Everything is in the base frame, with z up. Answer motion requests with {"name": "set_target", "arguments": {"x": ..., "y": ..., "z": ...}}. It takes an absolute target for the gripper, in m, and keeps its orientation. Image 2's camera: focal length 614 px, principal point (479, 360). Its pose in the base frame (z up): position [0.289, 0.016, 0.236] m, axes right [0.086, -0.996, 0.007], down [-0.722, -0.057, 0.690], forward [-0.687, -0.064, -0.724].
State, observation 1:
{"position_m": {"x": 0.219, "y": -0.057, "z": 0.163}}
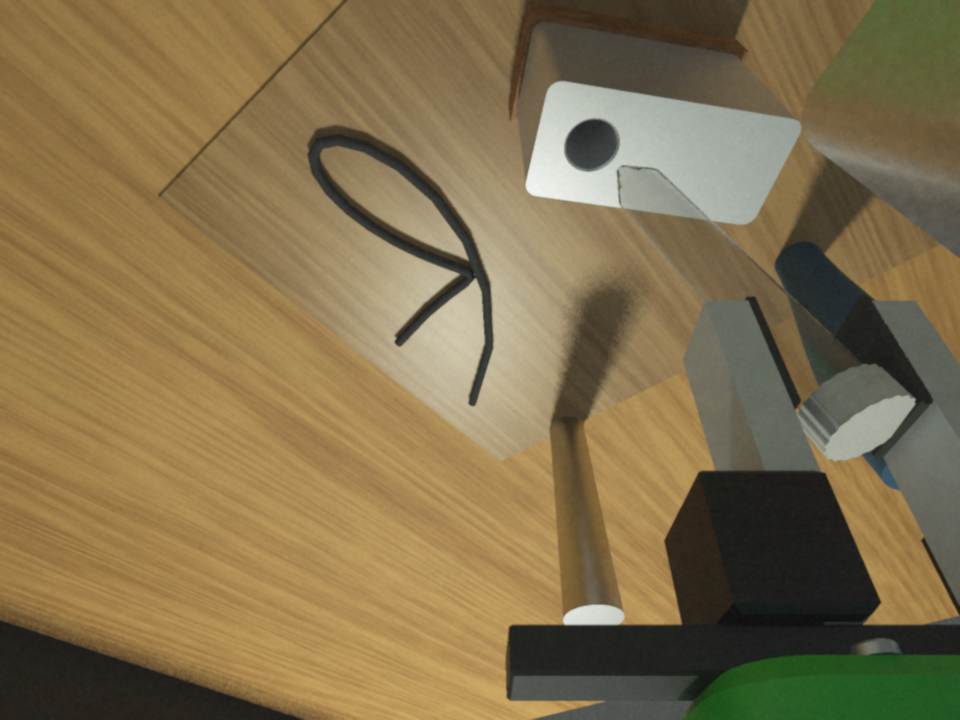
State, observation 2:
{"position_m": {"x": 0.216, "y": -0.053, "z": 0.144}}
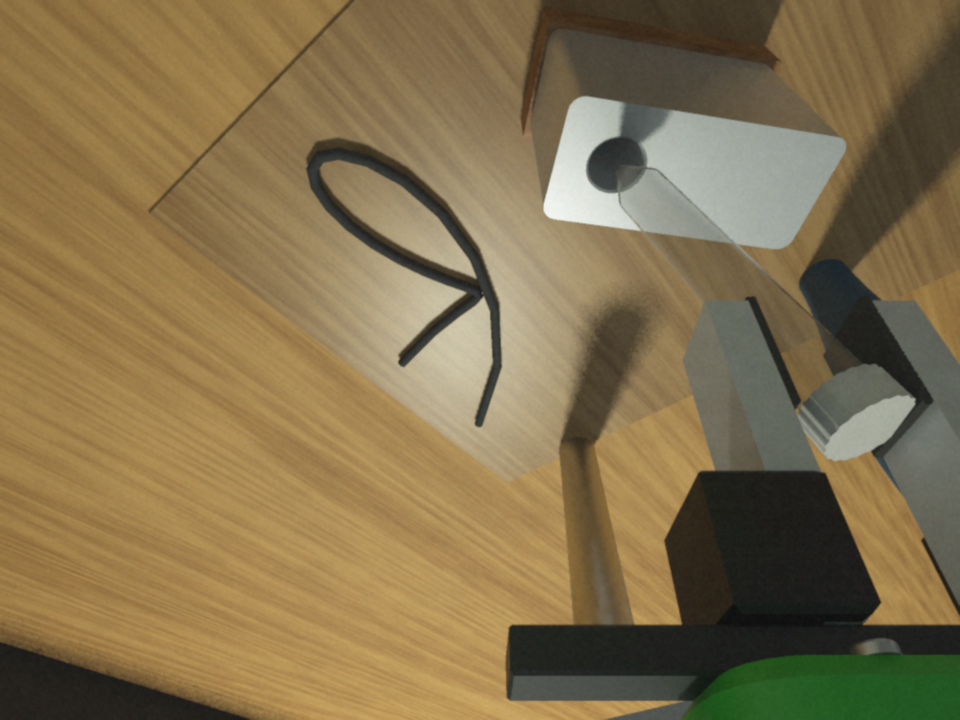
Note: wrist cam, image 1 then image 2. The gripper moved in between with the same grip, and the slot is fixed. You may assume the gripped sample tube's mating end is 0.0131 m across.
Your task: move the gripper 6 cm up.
{"name": "set_target", "arguments": {"x": 0.216, "y": -0.053, "z": 0.204}}
